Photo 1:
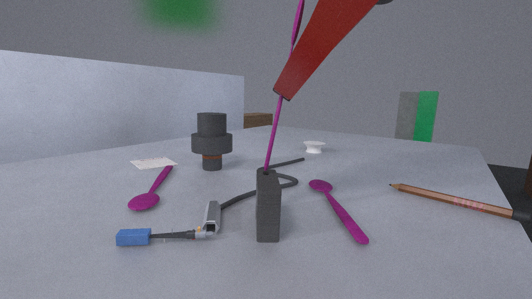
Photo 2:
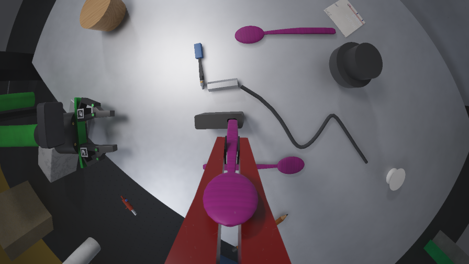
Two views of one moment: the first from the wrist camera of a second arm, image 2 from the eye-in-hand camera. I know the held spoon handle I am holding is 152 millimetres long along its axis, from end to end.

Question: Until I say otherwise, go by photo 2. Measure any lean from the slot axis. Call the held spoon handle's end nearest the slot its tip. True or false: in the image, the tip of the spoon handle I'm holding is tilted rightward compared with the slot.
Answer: False
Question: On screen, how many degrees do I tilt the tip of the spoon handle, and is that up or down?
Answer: 10.3°, down
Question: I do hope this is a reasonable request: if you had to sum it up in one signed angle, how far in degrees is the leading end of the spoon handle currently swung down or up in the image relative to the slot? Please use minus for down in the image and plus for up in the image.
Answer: +10.3°
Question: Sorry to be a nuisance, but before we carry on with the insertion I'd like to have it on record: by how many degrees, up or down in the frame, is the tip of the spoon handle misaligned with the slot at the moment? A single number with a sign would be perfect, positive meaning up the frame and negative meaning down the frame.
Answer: +10.3°
